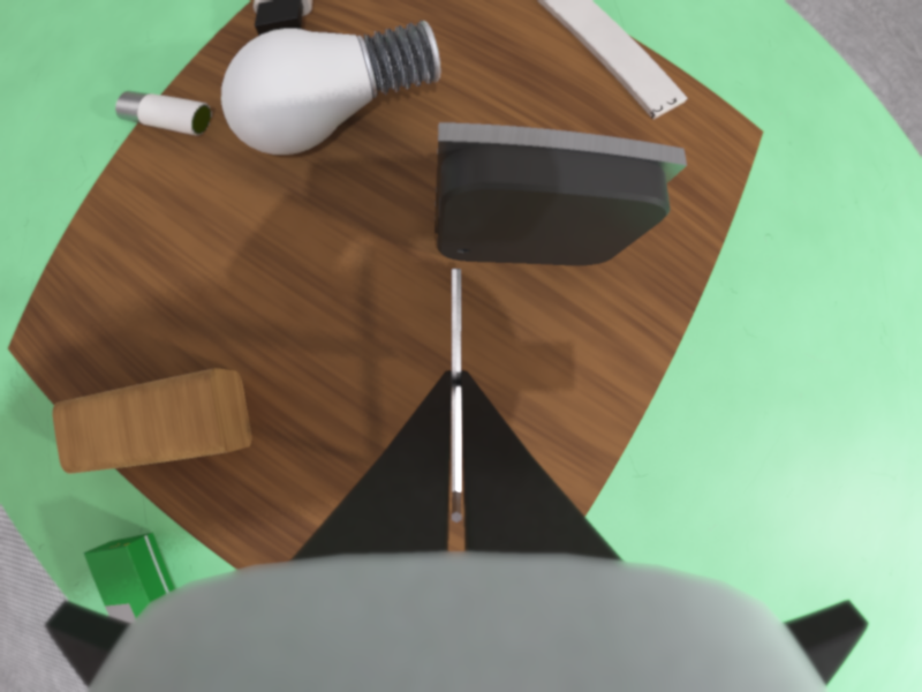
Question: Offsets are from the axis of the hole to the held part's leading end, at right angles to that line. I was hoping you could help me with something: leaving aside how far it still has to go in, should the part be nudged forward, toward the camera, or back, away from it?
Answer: back
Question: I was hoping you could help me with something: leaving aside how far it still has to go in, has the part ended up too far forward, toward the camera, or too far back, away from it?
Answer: forward
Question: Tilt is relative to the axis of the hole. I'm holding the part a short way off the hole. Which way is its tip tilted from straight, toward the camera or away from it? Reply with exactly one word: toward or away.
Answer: toward
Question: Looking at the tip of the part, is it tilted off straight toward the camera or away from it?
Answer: Toward
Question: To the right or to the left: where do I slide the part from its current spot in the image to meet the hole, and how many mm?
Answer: To the right, 2 mm
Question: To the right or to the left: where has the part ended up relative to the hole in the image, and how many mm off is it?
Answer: To the left, 2 mm
